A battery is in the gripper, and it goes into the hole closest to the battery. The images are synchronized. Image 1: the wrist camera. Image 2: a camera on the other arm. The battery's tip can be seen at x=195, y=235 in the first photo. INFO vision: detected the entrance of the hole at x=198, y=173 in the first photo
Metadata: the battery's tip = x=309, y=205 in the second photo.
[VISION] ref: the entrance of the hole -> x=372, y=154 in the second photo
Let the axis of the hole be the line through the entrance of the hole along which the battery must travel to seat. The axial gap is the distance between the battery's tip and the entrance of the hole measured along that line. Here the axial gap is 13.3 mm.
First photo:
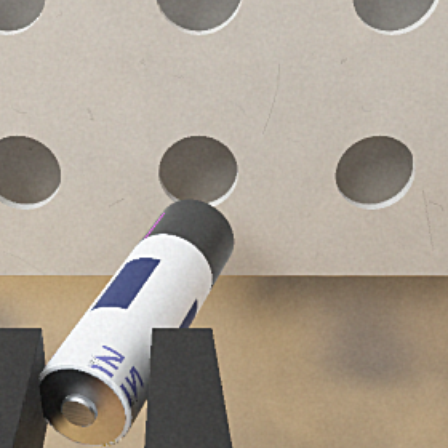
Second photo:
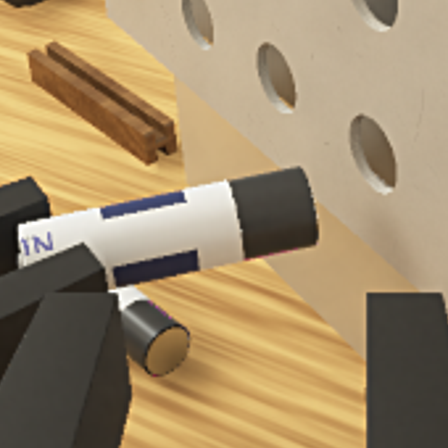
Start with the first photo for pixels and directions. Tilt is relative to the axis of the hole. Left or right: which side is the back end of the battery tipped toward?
Left
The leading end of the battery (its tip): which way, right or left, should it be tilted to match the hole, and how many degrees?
Left, 18.2°
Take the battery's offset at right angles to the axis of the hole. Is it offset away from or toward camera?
Away
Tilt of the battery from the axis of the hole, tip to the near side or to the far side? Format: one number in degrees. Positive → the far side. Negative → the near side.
-1.1
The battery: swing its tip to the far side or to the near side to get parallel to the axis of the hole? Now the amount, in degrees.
Far side, 1.1 degrees
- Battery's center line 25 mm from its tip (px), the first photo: x=146, y=309
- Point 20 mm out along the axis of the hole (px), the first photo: x=198, y=223
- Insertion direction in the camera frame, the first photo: [0.00, -0.56, 0.83]
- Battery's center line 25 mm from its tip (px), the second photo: x=168, y=235
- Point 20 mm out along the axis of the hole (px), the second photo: x=275, y=193
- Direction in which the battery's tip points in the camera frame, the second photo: [0.96, -0.21, 0.19]
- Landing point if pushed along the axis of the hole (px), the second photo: x=371, y=180
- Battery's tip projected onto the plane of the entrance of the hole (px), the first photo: x=195, y=202
